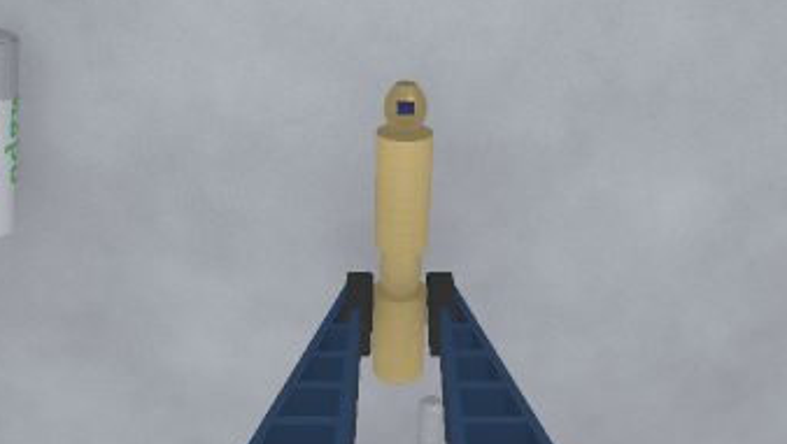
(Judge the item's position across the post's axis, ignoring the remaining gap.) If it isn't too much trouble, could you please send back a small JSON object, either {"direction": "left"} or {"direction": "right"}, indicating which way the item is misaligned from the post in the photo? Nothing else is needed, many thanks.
{"direction": "left"}
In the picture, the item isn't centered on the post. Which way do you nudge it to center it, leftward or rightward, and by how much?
Rightward, 9.7 mm
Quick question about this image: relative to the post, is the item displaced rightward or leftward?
It's displaced leftward.
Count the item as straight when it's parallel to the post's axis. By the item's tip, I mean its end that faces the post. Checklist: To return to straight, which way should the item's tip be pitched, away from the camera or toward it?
The tip should be pitched 2° toward the camera.
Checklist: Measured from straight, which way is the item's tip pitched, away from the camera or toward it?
The tip is pitched 2° away from the camera.
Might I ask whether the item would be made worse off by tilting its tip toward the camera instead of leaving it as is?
No
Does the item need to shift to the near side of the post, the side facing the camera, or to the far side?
far
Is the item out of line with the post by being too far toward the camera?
Yes
